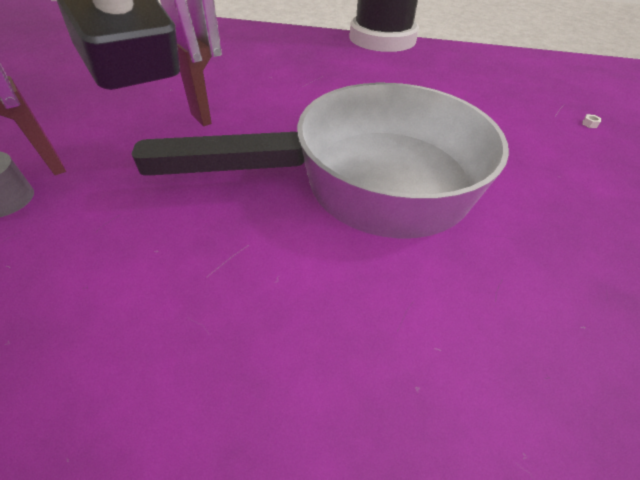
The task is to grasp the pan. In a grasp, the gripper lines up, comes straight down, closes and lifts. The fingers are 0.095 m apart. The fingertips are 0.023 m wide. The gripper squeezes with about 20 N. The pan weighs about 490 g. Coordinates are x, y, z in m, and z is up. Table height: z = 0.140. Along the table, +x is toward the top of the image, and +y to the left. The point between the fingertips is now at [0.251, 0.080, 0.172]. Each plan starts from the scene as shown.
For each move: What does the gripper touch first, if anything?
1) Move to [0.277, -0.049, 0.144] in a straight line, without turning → The pan
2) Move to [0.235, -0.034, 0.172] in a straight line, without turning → The pan
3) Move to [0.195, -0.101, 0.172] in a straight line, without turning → The pan
